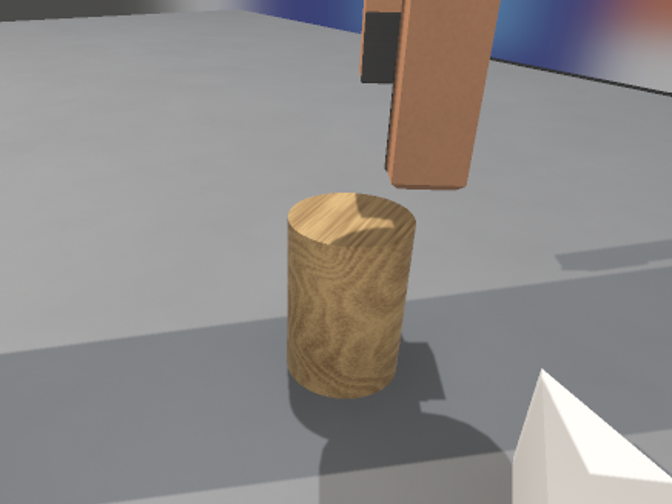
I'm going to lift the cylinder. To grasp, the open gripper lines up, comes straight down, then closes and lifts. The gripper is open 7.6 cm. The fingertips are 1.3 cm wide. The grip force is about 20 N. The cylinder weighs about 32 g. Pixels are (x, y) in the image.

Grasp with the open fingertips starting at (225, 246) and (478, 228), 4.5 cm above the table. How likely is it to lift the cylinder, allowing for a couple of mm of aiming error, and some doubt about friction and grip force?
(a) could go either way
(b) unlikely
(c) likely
c
